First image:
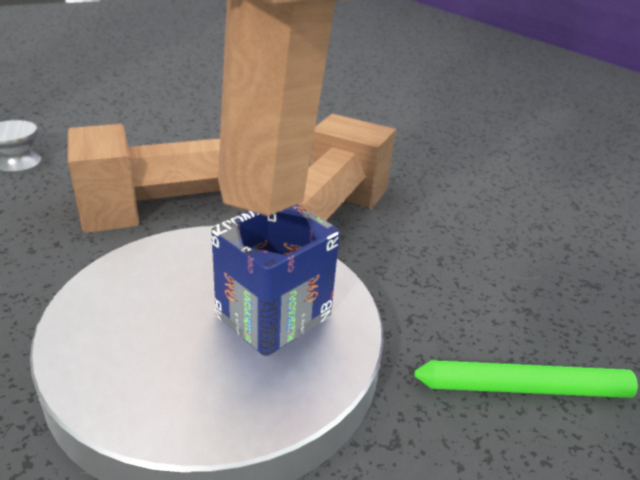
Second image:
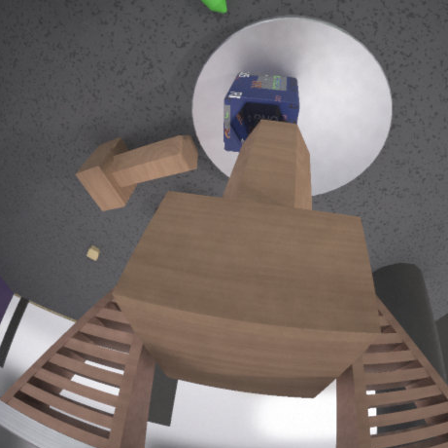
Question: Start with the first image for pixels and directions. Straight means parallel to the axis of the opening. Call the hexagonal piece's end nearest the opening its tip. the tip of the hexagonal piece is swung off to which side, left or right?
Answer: left
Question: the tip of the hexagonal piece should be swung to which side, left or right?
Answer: right
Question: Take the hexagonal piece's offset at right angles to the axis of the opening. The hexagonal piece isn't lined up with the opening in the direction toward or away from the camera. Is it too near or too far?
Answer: Too near
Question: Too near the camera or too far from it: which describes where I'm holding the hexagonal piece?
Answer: Too near the camera.
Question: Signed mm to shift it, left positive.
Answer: -5.3 mm
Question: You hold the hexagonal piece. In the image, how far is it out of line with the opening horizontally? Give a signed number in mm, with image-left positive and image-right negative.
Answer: +5.3 mm
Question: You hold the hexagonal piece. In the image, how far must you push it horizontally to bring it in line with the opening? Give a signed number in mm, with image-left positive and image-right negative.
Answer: -5.3 mm
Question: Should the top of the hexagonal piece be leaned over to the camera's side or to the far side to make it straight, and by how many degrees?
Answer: To the far side, 1.6 degrees.
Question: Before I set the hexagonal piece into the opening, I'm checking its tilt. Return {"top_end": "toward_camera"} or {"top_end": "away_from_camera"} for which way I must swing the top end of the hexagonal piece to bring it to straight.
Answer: {"top_end": "away_from_camera"}
